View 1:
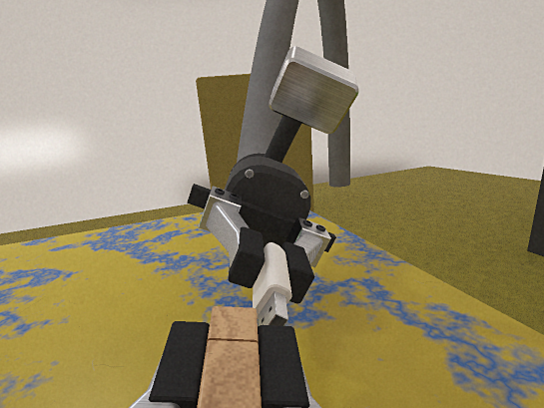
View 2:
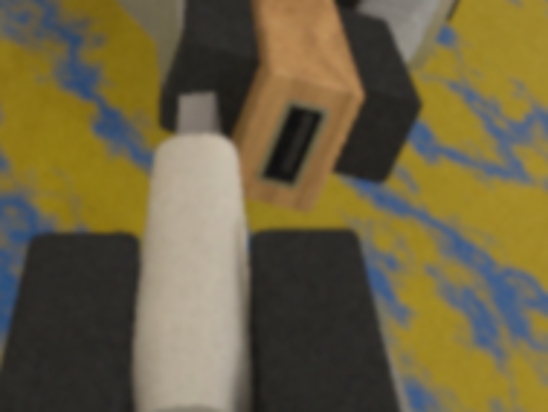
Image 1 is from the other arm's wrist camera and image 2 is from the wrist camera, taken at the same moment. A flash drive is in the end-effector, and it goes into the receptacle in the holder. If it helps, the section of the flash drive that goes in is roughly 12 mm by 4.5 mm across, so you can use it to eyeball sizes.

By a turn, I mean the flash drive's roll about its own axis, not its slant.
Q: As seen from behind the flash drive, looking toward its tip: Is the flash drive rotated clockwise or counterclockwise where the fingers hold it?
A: counterclockwise

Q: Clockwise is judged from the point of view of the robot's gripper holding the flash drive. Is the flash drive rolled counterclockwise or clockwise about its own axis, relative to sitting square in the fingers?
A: counterclockwise

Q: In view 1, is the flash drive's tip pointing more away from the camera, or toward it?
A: toward
